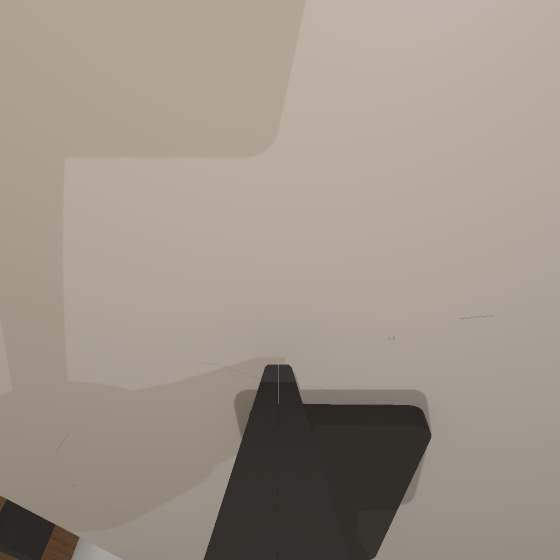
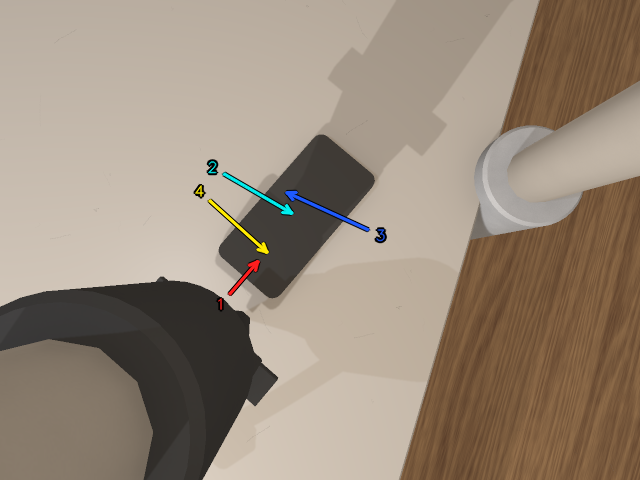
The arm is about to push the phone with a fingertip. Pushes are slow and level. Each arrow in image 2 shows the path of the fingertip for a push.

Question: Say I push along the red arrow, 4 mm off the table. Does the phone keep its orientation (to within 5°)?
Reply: Yes.
